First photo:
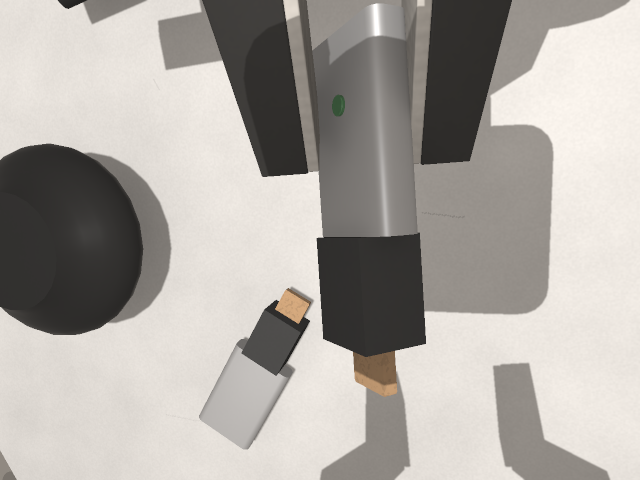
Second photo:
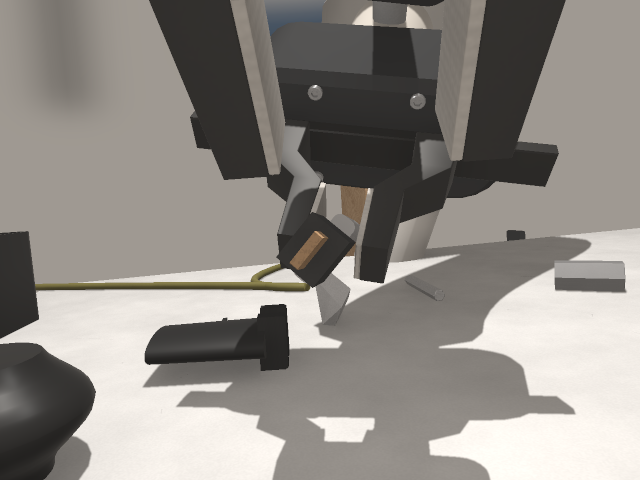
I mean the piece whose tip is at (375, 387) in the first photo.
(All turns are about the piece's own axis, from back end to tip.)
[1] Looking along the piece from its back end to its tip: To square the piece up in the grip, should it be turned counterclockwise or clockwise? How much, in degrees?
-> 31 degrees clockwise
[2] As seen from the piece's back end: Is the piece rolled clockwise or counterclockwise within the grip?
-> counterclockwise
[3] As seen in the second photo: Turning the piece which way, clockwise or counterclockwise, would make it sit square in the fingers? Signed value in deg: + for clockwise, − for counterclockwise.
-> -31
